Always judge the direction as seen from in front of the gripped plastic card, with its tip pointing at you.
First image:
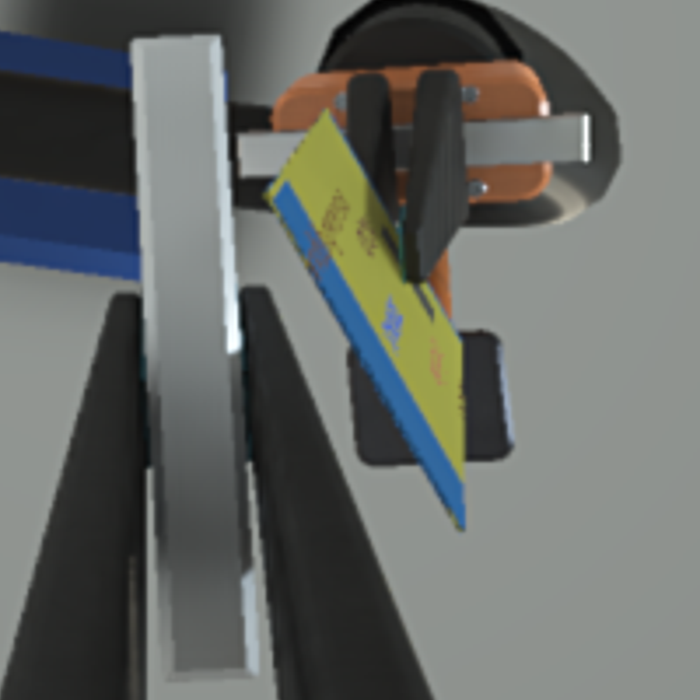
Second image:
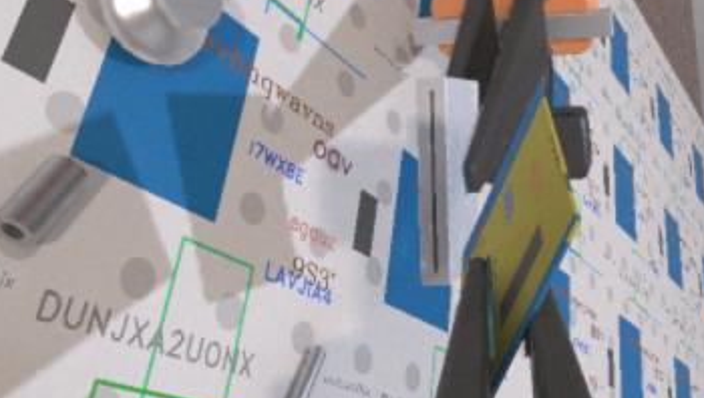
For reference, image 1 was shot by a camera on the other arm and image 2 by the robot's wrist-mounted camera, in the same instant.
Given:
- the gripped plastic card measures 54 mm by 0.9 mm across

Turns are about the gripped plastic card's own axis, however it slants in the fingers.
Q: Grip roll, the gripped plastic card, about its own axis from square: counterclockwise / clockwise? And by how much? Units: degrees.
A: 26° counterclockwise
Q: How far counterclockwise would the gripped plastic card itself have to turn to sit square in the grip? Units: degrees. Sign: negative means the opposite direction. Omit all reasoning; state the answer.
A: -26
